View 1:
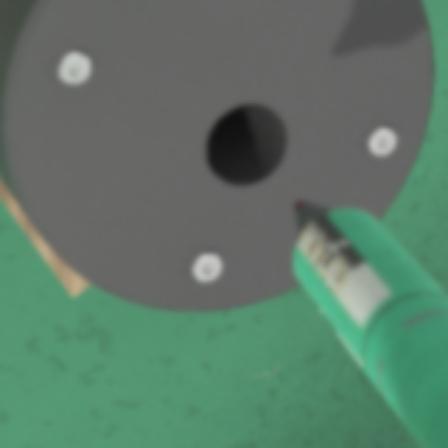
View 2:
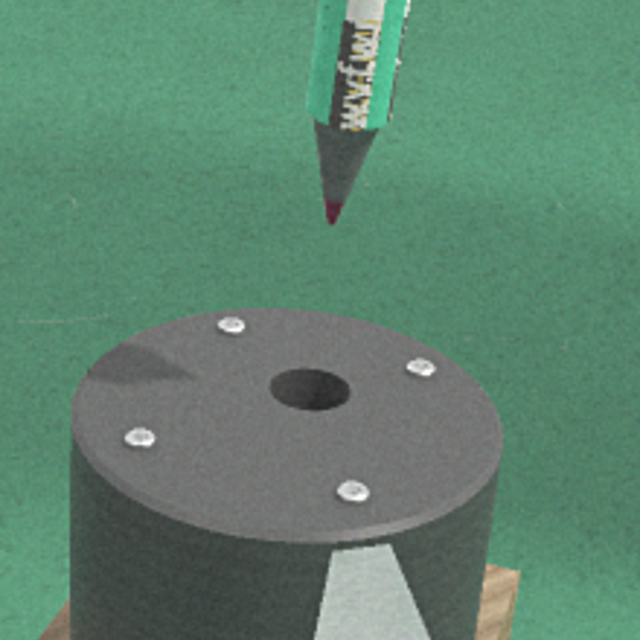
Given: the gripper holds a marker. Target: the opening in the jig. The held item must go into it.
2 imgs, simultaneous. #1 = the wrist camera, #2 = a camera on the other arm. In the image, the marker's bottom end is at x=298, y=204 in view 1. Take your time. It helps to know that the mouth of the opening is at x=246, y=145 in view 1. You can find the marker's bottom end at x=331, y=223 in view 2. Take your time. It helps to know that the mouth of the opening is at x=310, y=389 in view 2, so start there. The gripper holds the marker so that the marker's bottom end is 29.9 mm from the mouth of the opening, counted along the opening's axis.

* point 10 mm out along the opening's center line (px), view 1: x=273, y=168
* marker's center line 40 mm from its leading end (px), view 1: x=409, y=336
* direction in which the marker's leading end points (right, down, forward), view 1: [-0.38, -0.27, 0.89]
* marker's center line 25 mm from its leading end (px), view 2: x=356, y=57
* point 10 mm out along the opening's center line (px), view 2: x=314, y=330
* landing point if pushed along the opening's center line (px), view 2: x=316, y=409
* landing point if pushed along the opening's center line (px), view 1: x=215, y=128
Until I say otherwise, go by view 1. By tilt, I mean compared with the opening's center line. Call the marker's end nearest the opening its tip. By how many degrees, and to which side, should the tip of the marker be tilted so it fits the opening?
6° to the left
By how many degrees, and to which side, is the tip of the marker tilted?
6° to the right
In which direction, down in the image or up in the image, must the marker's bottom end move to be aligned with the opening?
down
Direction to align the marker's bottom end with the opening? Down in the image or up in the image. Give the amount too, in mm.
down, 3.2 mm
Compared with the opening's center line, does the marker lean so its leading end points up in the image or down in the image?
down
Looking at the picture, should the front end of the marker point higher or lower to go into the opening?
higher
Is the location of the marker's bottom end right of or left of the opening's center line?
left
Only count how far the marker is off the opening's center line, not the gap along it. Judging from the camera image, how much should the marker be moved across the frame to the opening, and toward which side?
4.5 mm toward the right
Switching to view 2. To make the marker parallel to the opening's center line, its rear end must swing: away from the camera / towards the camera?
away
